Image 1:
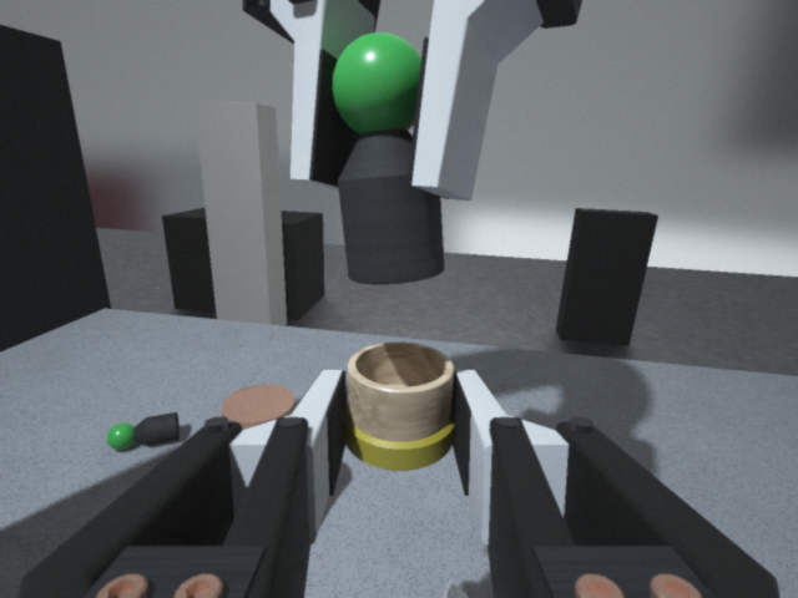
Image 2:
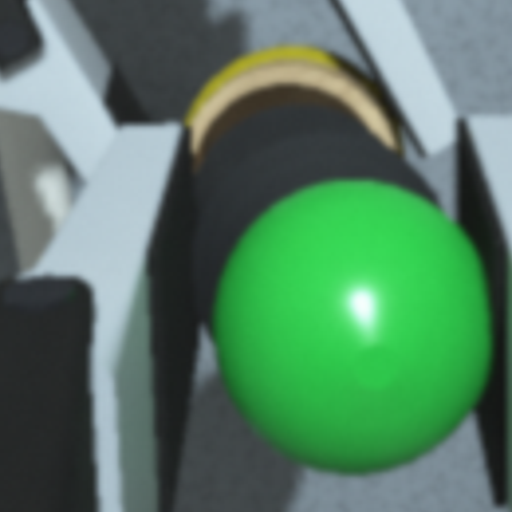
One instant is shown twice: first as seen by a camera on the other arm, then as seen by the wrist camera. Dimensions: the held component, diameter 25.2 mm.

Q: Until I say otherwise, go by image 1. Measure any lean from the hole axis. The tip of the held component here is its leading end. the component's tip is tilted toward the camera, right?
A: yes

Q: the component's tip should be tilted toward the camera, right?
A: no

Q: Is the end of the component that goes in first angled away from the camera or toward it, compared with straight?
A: toward

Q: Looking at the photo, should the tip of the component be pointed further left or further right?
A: It should be pointed further left.

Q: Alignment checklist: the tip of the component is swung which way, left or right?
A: right

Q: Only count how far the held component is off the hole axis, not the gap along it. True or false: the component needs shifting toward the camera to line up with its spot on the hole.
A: True

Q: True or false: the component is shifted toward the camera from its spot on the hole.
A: False

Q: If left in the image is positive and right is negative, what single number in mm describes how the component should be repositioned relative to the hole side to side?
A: -1.9 mm

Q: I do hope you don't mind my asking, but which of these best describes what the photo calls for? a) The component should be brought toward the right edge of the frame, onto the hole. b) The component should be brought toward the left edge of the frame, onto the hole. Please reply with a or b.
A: a
